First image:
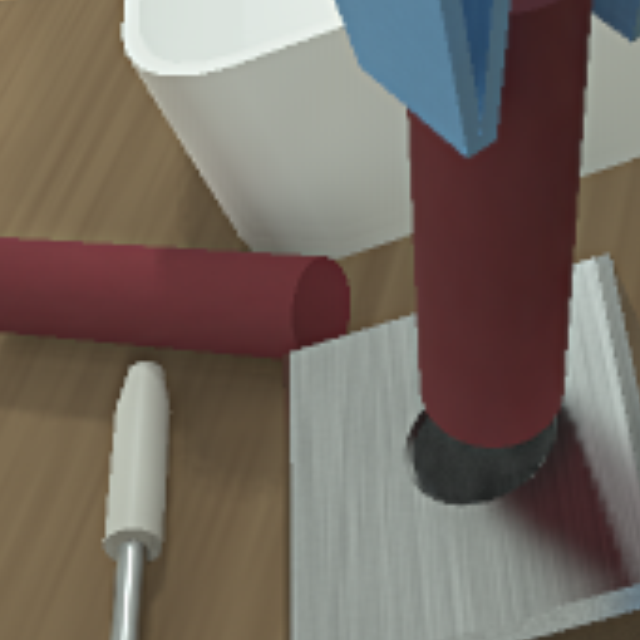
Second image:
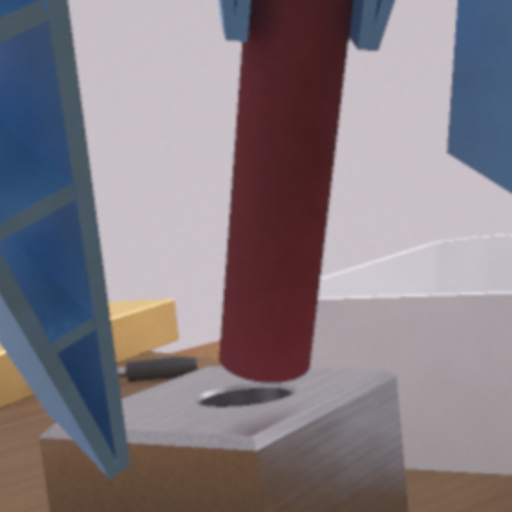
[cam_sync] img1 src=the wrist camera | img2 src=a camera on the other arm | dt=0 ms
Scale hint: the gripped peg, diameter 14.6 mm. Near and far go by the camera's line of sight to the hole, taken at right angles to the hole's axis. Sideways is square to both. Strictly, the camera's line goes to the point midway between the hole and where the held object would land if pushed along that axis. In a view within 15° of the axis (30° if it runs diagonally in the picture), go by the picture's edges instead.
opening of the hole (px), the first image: (480, 436)
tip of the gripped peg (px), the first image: (492, 383)
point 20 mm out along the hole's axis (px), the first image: (410, 310)
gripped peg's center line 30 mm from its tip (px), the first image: (494, 198)
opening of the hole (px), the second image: (245, 394)
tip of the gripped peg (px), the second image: (264, 360)
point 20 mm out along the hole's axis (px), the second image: (231, 269)
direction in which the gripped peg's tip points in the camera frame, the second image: [-0.09, 0.89, 0.45]
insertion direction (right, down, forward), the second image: [0.10, 0.98, 0.15]
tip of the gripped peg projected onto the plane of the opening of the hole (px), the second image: (268, 392)
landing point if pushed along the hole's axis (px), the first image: (508, 415)
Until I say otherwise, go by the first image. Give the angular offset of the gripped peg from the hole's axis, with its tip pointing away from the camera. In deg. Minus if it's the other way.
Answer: 15
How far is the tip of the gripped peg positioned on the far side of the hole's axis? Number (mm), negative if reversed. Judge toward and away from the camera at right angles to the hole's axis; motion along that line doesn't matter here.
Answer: 0.7
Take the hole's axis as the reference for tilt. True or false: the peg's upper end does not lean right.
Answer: false
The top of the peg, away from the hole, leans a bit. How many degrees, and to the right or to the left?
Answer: 15° to the right
